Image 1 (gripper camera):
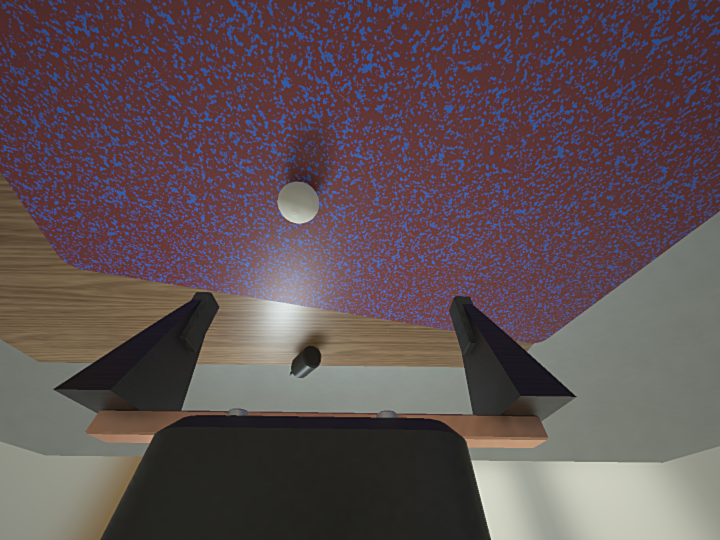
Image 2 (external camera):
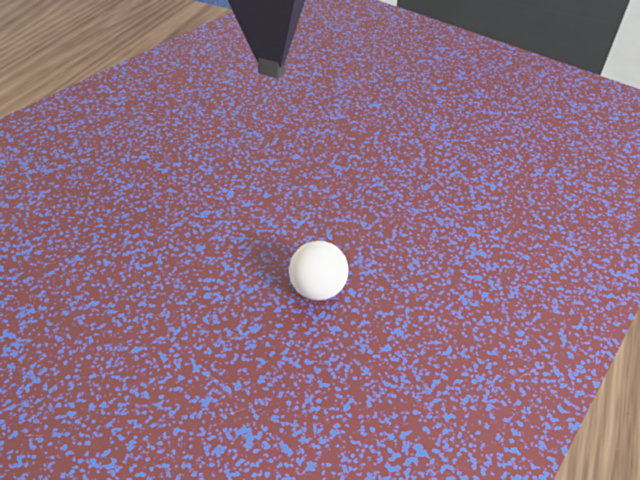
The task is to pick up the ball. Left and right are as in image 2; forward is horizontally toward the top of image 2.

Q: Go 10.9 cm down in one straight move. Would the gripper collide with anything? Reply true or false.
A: false
